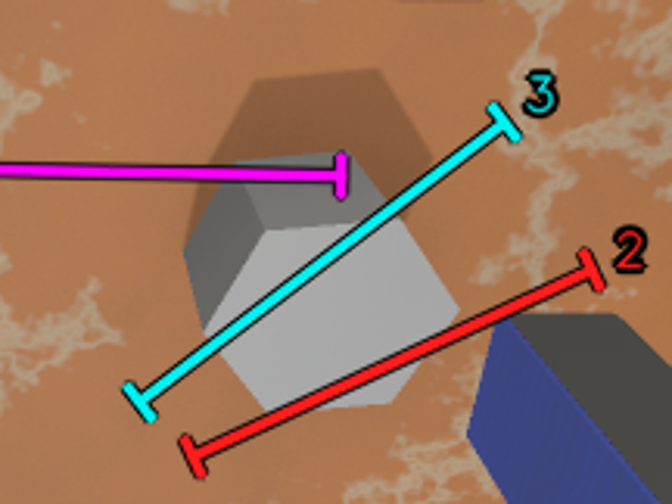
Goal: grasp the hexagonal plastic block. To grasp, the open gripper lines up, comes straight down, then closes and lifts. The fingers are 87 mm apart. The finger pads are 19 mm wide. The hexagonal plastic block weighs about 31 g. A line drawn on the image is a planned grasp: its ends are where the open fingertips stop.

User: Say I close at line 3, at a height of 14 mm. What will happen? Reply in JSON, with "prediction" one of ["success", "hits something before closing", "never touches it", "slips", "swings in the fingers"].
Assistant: {"prediction": "success"}
